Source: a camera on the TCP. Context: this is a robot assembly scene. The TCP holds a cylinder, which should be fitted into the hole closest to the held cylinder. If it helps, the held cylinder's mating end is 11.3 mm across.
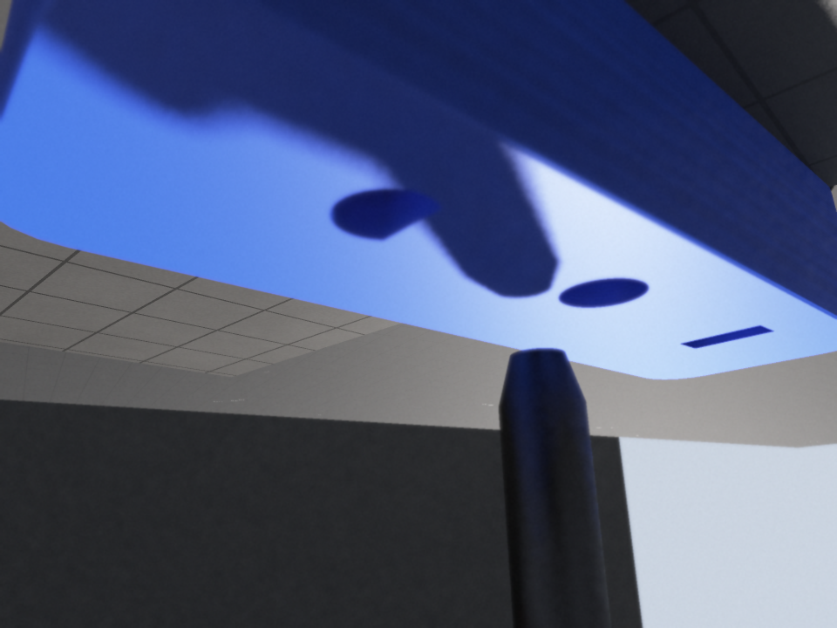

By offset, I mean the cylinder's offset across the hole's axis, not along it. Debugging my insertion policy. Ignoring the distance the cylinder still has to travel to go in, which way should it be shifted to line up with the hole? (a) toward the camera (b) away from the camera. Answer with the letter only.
a

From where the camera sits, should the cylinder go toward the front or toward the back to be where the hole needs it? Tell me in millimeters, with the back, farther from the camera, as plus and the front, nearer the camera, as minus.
-2 mm

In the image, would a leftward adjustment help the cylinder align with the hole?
No
